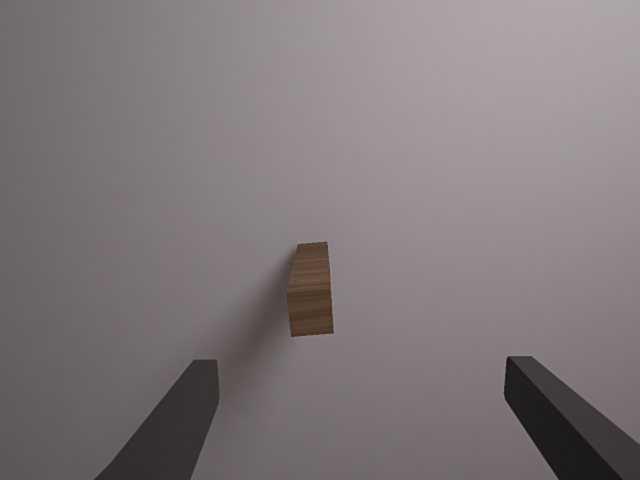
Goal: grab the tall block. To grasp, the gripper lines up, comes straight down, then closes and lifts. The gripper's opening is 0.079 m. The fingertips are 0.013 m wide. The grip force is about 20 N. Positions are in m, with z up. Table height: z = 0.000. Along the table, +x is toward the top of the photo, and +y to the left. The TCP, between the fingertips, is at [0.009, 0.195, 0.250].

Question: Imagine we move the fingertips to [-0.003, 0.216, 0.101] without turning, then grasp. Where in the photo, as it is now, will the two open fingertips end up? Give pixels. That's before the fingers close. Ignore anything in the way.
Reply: [239, 270] and [370, 268]

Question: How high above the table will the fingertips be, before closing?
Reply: 0.101 m

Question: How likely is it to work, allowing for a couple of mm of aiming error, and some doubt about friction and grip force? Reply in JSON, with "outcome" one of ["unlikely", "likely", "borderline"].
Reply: {"outcome": "borderline"}

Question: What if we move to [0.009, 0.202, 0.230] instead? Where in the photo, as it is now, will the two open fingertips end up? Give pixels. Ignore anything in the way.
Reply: [209, 347] and [457, 344]

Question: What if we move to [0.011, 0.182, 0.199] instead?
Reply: [281, 306] and [488, 304]

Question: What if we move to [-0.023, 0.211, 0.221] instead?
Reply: [197, 419] and [421, 417]

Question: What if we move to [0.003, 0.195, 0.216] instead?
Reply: [240, 343] and [465, 341]
